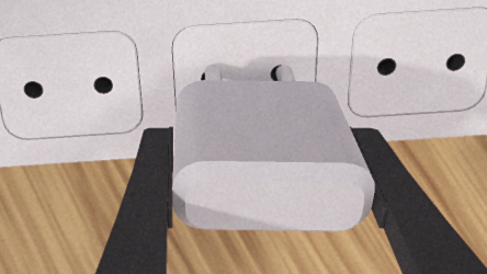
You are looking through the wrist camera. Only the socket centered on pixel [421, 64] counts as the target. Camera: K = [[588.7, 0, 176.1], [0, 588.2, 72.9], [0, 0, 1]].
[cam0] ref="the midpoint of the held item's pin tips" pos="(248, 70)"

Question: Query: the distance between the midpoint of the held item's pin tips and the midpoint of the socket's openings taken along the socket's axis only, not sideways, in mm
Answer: 1.8

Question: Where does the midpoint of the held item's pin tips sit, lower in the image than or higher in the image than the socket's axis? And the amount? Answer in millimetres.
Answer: 0.2 mm lower

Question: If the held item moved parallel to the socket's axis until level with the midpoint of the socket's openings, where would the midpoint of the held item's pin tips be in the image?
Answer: (247, 68)

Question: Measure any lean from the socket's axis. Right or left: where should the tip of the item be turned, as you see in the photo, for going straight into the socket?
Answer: left

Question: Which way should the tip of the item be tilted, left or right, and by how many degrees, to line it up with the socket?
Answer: Left, 4 degrees

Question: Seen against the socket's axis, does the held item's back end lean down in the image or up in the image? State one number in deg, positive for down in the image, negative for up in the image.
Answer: 1

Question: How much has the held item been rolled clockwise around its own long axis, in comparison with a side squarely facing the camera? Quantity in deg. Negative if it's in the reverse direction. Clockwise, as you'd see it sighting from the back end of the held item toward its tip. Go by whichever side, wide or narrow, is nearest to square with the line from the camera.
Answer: 13

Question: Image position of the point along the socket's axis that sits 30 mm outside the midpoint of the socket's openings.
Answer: (475, 119)

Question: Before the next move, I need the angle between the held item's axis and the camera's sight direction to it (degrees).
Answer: 27

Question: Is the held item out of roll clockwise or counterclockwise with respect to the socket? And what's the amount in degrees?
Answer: 3° clockwise

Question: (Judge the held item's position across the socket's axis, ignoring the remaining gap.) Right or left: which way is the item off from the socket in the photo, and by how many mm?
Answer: Left, 47.8 mm

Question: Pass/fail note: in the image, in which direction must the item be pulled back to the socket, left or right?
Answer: Right
